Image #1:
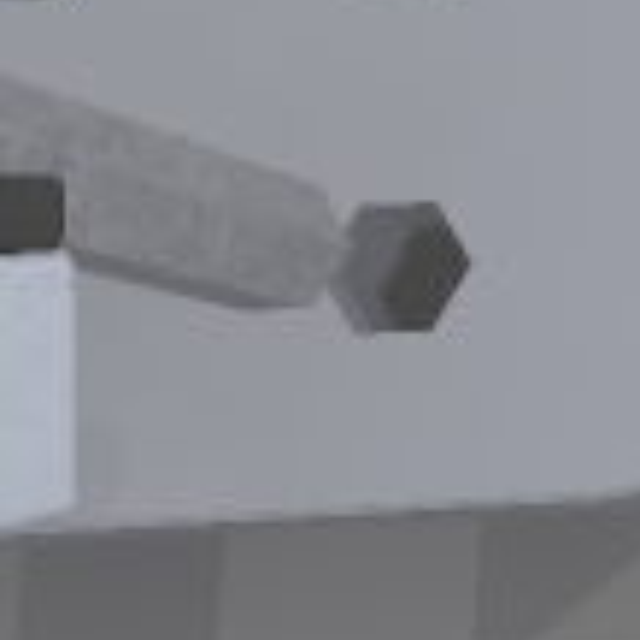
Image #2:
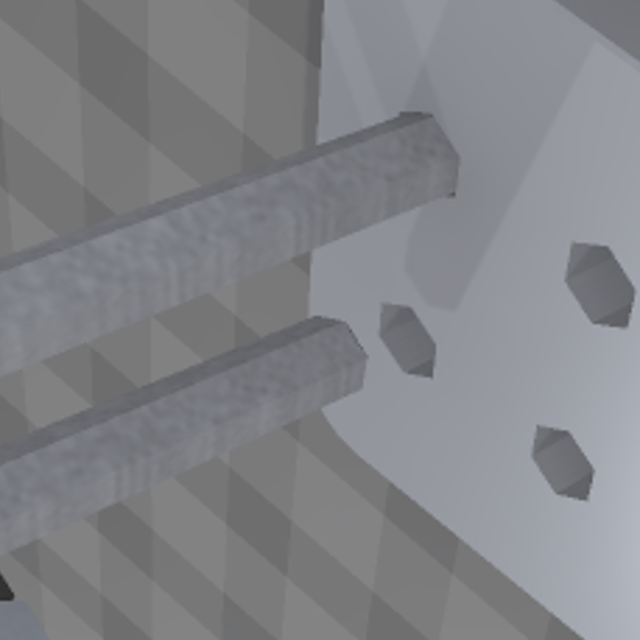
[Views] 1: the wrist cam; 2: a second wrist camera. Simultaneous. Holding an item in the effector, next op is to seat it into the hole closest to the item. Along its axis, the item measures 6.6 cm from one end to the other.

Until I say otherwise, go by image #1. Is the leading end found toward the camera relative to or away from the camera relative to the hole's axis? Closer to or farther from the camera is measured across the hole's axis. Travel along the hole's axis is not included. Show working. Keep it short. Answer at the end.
Image #1: leading end at (285,249), hole at (395,267)
Image #2: leading end at (343,350), hole at (407,340)
Let g be the gap along the axis, d the offset away from image #1's camera, and s the offset downward in image #1
s ≈ 0.8 mm
In image #1 it looks 4.7 mm out along the axis: 0.39 g + 0.92 d - 0.01 s = 4.7
In image #2 it looks 4.7 mm out along the axis: 0.84 g - 0.53 d + 0.16 s = 4.7
Solving: g = 6.8 mm, d = 2.2 mm
=> away

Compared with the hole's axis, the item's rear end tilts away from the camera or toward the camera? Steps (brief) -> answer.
Leading end at (285,249)
20 mm back along its center line: (51,178)
If it were straight, that would be at (70,179)
The difference has a component of 18.0 px away from the camera
At about 24.85 px/mm, that's 18.0 / 24.85 = 0.7 mm
Its rear end leans asin(0.7 / 20) = 2° that way, so its leading end points toward the camera
=> away

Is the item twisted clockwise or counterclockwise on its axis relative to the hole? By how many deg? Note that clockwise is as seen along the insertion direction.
clockwise, 3°
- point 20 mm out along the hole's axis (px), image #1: (208,203)
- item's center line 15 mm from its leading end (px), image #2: (179,421)
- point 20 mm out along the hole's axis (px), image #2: (201,439)
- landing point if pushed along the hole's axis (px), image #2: (410,319)
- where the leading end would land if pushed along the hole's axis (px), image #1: (346,269)

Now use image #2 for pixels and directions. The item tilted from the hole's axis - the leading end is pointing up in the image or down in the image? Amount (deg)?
down, 1°
